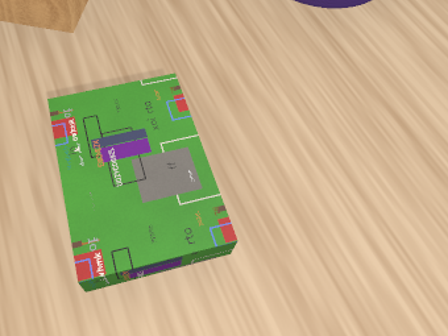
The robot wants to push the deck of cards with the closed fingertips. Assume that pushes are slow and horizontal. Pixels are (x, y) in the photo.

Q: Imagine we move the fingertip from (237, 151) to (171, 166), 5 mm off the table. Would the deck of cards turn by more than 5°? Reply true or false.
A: false
